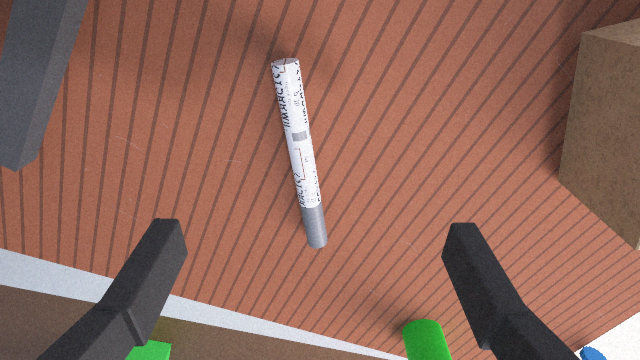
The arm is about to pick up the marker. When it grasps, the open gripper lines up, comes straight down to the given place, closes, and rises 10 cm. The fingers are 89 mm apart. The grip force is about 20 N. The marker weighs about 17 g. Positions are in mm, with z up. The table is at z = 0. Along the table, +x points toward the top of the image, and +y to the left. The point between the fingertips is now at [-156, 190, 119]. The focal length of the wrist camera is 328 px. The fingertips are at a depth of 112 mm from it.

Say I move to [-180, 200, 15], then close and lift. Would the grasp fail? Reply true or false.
true

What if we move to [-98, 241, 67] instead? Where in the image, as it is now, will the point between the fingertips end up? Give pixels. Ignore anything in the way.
[180, 27]

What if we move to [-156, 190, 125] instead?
[315, 251]

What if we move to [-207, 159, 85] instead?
[377, 265]
